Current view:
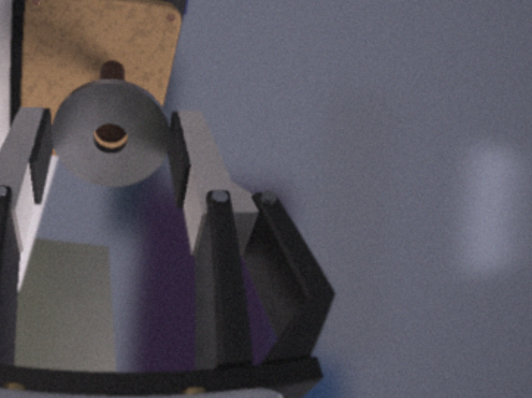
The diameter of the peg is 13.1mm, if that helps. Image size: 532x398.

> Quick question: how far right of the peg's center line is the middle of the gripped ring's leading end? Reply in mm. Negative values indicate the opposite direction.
0.0
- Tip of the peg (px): (111, 130)
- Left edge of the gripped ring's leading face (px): (53, 130)
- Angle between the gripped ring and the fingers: 5°
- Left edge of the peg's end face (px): (95, 129)
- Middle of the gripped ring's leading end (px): (111, 133)
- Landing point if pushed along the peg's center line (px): (111, 130)
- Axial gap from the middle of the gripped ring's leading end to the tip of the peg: 2.1 mm
